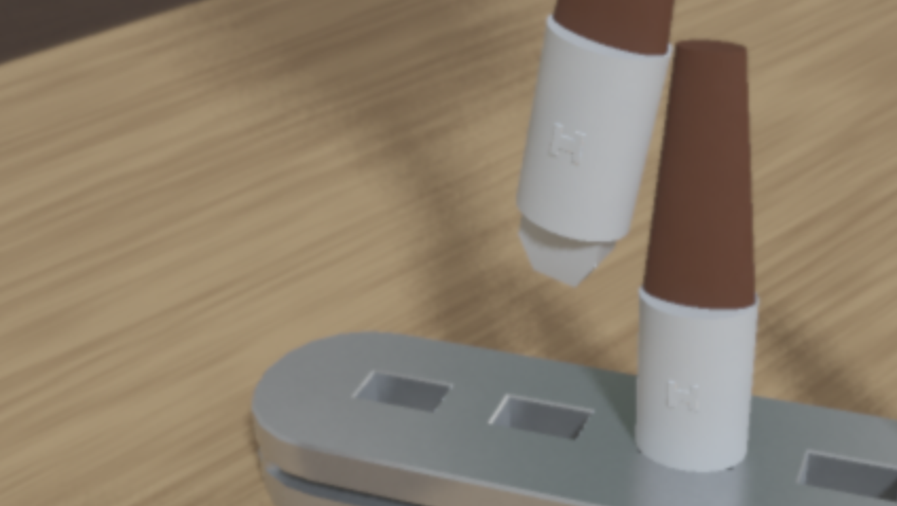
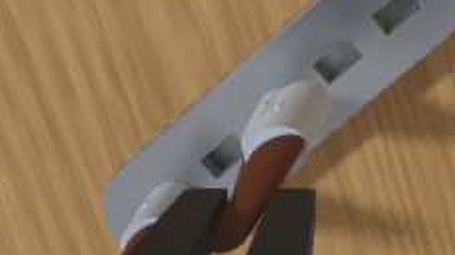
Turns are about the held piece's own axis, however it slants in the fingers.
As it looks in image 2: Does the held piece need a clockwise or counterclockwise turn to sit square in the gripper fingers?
clockwise
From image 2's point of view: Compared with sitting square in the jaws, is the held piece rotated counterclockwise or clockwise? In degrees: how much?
counterclockwise, 32.1 degrees
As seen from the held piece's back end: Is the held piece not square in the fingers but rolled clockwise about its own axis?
no
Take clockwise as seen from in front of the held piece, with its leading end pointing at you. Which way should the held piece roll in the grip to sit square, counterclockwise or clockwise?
counterclockwise
